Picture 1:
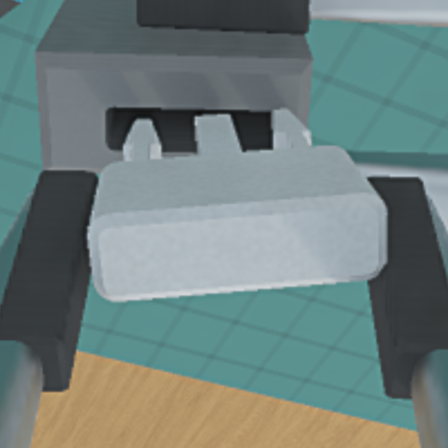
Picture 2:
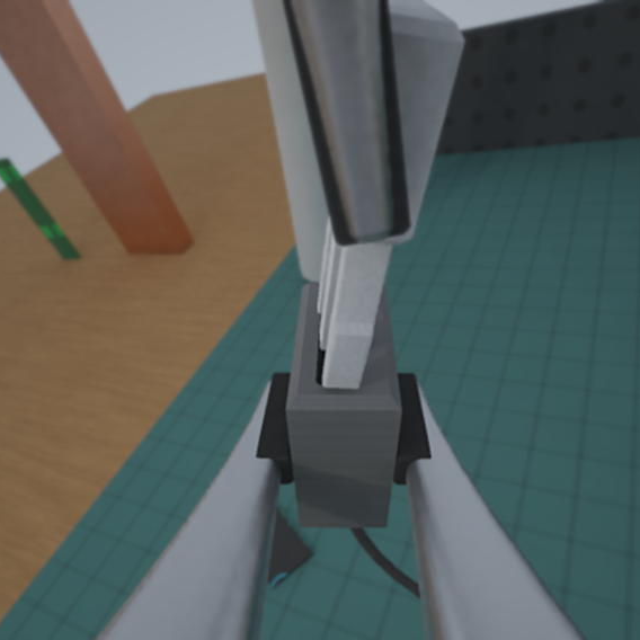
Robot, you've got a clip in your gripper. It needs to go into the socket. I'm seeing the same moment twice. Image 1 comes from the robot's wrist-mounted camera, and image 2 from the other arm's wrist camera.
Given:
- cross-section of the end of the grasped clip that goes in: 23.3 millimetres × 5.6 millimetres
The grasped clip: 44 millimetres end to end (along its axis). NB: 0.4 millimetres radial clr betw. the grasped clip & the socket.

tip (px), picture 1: (213,134)
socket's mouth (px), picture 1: (193,131)
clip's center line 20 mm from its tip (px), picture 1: (223,176)
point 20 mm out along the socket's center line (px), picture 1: (190,194)
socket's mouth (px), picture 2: (337,339)
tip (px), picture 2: (336,343)
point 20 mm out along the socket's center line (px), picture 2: (336,224)
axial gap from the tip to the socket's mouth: 1.1 mm
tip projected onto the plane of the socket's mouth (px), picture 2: (336,348)
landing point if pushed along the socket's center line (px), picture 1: (213,131)
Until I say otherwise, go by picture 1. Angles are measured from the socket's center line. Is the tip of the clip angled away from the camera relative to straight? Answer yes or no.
yes
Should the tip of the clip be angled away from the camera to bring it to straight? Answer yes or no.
no
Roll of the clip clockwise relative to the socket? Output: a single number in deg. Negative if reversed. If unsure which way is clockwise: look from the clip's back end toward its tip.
-5
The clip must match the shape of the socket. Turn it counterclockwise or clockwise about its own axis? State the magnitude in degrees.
5° clockwise
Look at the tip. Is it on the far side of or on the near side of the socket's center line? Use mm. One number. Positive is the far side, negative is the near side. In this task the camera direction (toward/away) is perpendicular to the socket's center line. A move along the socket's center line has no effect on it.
0.0
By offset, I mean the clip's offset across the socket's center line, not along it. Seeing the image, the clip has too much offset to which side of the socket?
The right
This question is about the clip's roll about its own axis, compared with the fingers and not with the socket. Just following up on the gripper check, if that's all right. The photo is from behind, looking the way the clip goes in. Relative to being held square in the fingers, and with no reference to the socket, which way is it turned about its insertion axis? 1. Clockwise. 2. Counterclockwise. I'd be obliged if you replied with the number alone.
2
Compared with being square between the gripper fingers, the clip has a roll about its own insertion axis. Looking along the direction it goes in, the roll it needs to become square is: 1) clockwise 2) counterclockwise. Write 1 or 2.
1
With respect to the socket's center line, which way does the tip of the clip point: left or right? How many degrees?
3° left
